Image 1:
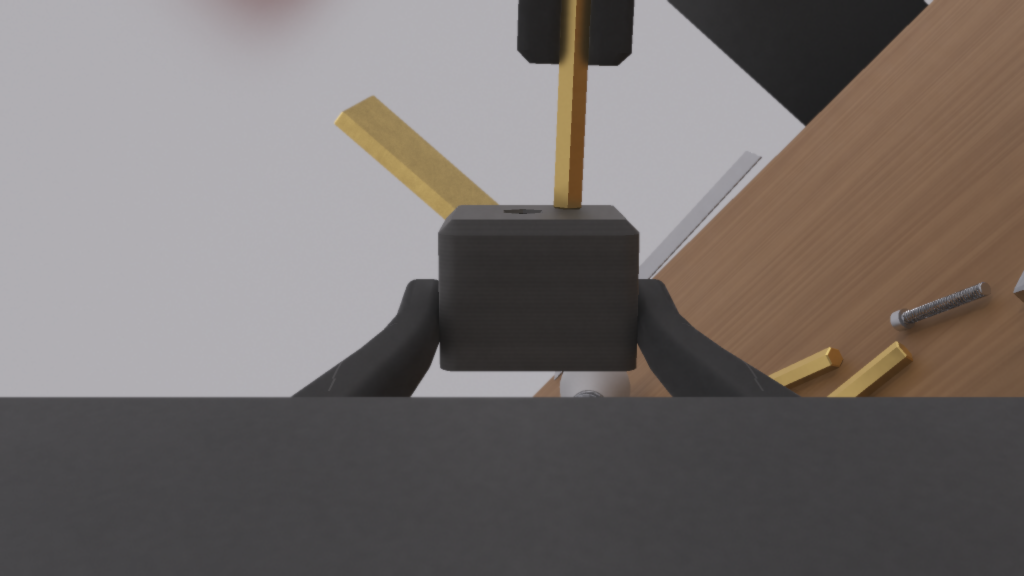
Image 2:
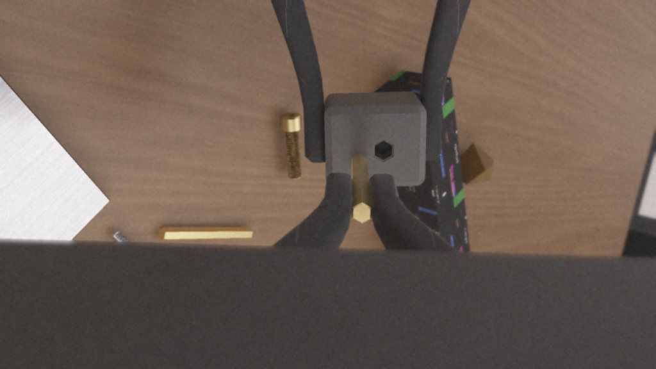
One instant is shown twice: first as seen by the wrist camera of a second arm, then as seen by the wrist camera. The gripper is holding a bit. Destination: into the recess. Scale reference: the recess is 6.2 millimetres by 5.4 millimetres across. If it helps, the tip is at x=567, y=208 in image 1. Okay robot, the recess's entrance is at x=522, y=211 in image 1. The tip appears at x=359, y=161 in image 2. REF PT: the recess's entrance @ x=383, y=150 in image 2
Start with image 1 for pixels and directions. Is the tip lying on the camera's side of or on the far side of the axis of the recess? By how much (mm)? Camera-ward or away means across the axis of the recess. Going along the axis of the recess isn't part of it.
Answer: Far side, 3 mm
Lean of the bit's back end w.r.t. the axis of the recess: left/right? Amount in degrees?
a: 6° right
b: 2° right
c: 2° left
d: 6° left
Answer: b
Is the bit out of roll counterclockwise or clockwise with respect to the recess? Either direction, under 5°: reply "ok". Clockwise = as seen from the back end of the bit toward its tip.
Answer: ok
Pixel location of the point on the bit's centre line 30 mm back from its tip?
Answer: x=575, y=24
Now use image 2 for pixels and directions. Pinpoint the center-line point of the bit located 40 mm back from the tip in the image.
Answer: x=361, y=204
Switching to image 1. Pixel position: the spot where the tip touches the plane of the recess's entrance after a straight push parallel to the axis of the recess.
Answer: x=567, y=209
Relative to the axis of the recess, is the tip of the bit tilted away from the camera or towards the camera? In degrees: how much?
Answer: Away, 1°
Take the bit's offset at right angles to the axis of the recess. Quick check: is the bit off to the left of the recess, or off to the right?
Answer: It's off to the right.
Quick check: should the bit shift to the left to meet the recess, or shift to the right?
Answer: It should shift to the left.
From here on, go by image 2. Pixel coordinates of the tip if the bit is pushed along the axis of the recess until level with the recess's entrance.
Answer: x=359, y=161
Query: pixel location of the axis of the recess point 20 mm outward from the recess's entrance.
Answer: x=389, y=170
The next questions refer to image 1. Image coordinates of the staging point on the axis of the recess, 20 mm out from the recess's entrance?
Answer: x=523, y=88
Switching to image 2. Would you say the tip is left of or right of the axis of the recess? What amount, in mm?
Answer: Left, 8 mm
